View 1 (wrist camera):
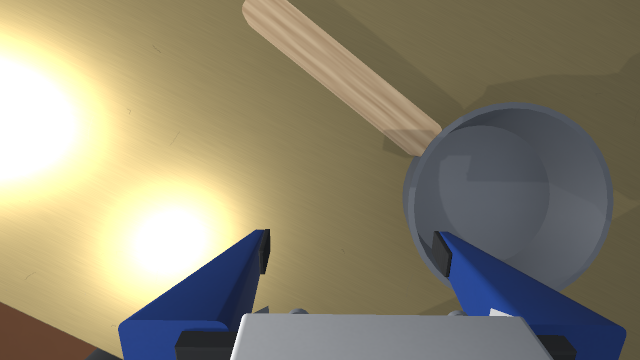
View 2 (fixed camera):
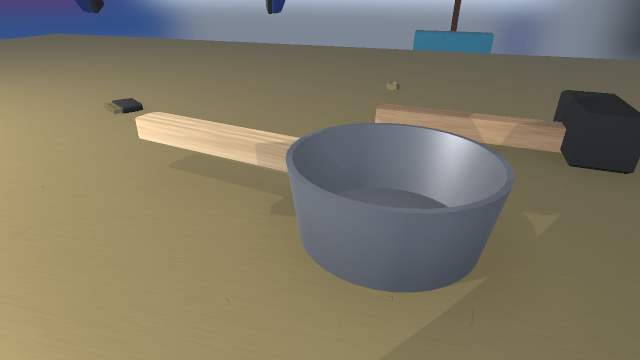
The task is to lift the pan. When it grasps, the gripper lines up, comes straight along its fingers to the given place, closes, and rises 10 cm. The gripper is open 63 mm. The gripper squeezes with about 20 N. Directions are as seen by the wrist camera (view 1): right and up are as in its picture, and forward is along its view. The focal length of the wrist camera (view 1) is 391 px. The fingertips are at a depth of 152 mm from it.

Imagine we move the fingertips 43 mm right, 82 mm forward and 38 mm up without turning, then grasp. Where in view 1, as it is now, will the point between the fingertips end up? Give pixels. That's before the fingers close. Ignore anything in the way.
(412, 155)

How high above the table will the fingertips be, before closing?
35 mm

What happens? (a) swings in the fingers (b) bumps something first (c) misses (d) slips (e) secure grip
a

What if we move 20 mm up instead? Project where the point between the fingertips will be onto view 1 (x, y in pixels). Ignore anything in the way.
(351, 189)

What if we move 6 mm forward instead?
(350, 238)
